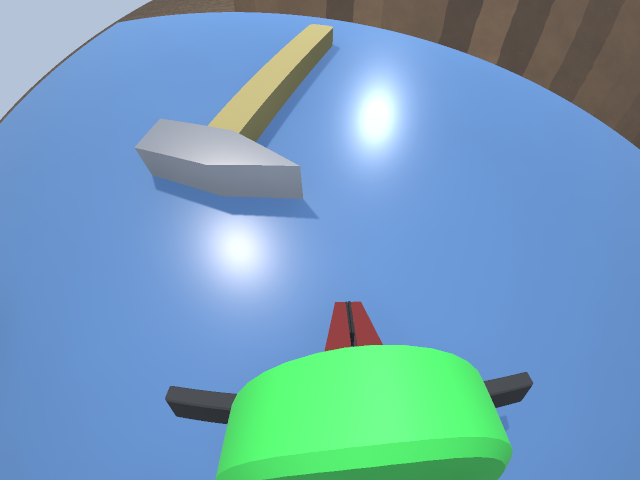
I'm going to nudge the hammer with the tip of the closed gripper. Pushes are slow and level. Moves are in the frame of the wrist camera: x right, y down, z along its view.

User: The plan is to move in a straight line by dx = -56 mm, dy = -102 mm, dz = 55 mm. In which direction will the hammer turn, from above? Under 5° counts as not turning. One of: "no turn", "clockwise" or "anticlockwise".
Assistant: anticlockwise
